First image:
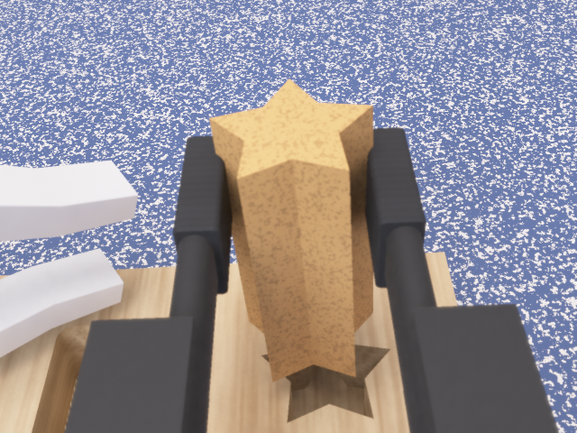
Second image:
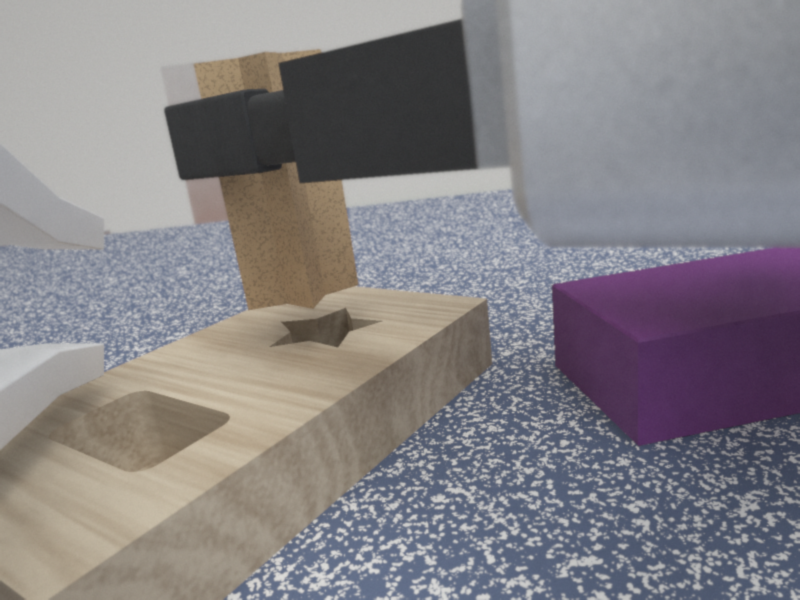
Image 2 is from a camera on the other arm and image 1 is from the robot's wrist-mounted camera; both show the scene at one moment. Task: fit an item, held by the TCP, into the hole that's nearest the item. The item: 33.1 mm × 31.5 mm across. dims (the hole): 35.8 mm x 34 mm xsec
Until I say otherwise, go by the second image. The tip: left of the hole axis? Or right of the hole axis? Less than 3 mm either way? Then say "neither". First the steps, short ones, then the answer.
Tip at (301, 292), hole at (323, 328)
Gap along the axis ≈ 12.4 mm
Pushed straight in, it lands at (308, 330)
Its miss has a component of 15.8 px left
Scale that way ≈ 3.28 px/mm
Offset = 15.8 / 3.28 = 4.8 mm
Final answer: left

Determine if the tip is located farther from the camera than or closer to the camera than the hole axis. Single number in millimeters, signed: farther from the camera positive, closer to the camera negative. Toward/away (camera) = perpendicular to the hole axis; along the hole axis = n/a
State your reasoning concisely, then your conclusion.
The second image: tip at (301, 292), hole at (323, 328)
The first image: tip at (311, 333), hole at (327, 370)
Let g be the gap along the axis, d the offset away from the second image's camera, and s the offset to the right in the second image
s ≈ -4.8 mm
In the second image it looks 11.6 mm out along the axis: 0.94 g + 0.33 d = 11.6
In the first image it looks -3.6 mm across the axis (right is positive): 0.68 d + 0.73 s = -3.6
Solving: g = 12.4 mm, d = -0.1 mm
Final answer: -0.1

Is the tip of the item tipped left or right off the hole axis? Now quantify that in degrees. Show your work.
Tip at (301, 292)
50 mm back along its center line: (268, 122)
If it were straight, that would be at (271, 121)
The difference has a component of 3.2 px left
At about 3.67 px/mm, that's 3.2 / 3.67 = 0.9 mm
Its tail end leans asin(0.9 / 50) = 1° that way, so its tip points right
Final answer: right, 1°

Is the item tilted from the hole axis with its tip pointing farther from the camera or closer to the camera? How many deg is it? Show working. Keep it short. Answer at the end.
If it were straight, the item would be seen about 74° from end-on
It's seen about 73° from end-on
Its tail end leans 74 - 73 = 1° closer to the camera, so its tip points farther from the camera
Final answer: farther, 1°
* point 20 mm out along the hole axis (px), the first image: (325, 324)
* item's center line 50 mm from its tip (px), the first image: (297, 191)
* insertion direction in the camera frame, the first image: [0.06, 0.72, 0.69]
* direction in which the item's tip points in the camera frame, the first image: [0.09, 0.72, 0.69]
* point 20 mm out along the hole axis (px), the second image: (313, 265)
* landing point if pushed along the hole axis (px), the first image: (313, 360)

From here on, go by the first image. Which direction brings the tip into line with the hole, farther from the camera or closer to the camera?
closer
